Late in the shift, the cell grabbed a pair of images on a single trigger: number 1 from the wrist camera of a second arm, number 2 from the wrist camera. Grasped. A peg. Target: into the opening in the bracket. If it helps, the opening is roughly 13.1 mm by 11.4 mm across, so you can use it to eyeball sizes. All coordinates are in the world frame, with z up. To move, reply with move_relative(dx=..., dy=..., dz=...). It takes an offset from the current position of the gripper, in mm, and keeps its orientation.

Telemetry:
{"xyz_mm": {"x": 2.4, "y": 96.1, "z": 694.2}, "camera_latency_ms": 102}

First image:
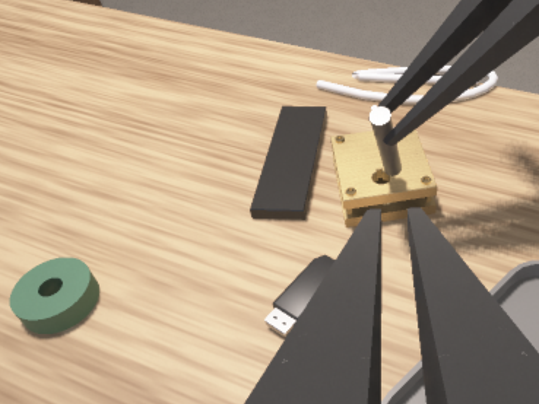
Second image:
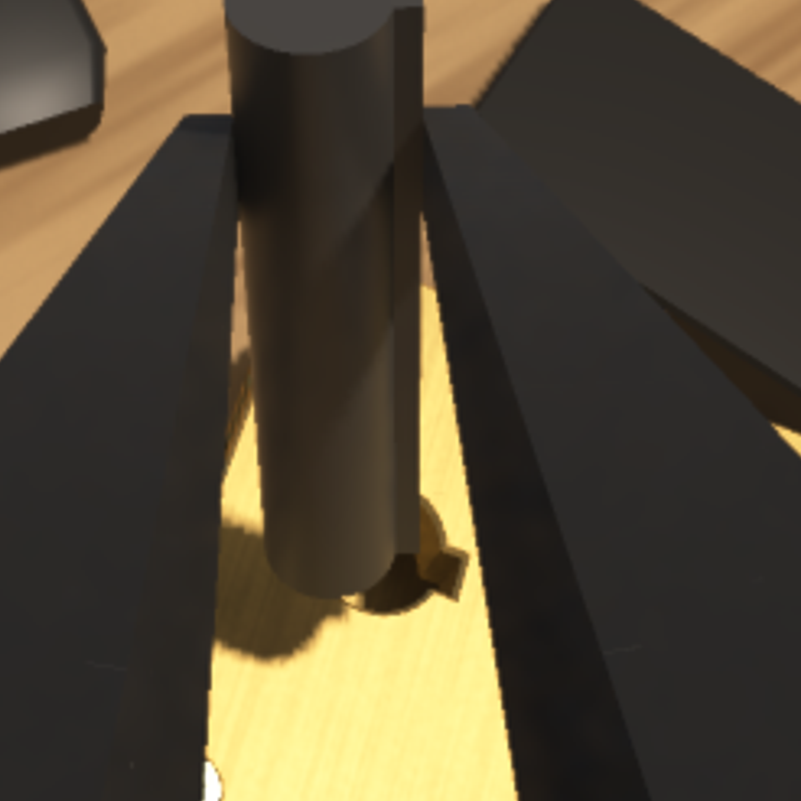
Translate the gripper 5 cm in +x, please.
move_relative(dx=50.0, dy=0.0, dz=0.0)
